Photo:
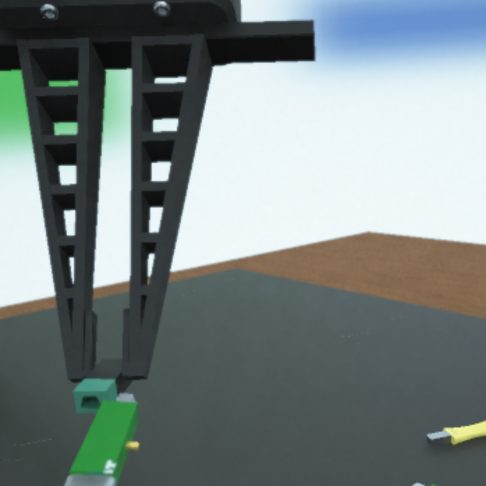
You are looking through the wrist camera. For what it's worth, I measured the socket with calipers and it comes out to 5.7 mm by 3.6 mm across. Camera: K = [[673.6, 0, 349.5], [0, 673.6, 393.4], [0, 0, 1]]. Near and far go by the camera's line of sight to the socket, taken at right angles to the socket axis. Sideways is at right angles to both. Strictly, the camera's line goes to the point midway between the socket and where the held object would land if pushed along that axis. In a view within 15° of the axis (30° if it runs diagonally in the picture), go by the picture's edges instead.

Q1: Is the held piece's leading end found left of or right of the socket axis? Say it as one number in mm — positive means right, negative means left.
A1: 6.6
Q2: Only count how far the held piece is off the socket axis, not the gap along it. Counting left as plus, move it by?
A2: 6.6 mm
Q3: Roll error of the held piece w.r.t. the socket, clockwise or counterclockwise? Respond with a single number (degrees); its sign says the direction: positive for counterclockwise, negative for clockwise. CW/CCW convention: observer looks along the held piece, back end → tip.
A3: -6
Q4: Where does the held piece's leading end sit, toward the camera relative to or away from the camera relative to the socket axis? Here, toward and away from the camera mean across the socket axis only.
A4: toward
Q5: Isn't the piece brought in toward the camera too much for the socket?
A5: Yes
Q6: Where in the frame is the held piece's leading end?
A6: [126, 398]
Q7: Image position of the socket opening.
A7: [90, 402]
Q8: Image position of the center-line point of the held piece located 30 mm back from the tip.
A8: [101, 458]
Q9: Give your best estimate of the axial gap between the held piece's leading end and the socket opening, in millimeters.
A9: 0.5 mm
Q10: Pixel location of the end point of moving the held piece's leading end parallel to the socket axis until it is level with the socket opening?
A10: [126, 398]
